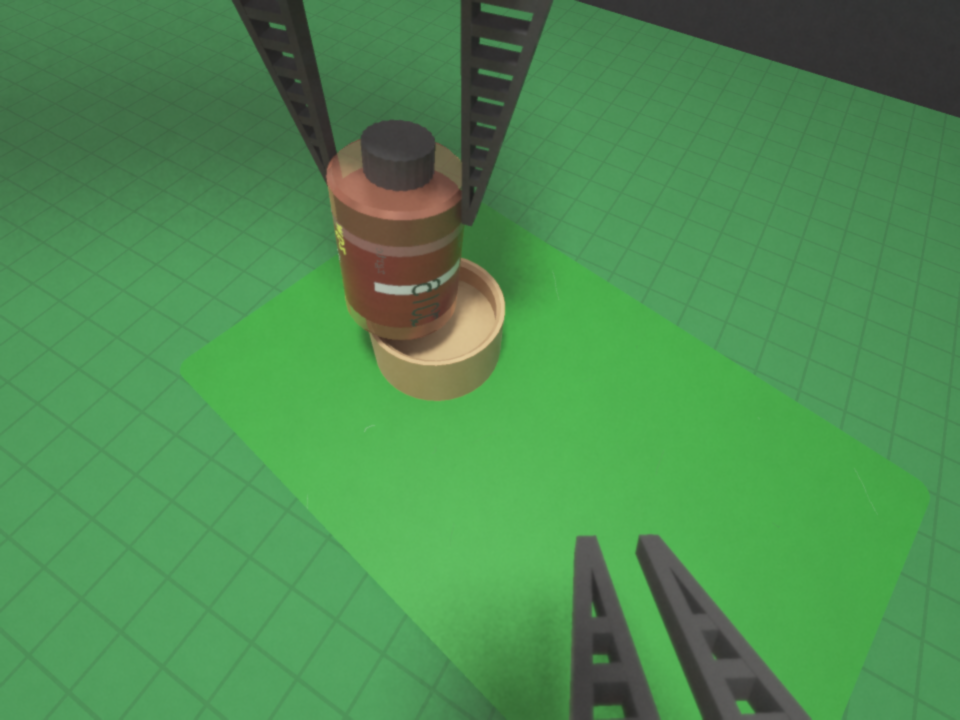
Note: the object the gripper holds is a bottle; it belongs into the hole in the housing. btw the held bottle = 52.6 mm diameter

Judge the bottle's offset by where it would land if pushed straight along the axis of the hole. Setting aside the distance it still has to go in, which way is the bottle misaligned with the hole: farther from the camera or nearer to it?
Farther
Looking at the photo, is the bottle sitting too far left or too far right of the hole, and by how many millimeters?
Too far left, 15.7 mm
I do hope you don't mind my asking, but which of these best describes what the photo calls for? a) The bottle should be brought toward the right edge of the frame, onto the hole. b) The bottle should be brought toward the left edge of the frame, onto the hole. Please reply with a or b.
a
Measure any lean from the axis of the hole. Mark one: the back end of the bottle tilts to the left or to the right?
right
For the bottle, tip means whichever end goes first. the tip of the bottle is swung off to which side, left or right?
left
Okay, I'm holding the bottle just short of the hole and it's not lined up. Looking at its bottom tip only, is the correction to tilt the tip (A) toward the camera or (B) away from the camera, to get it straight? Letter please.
B
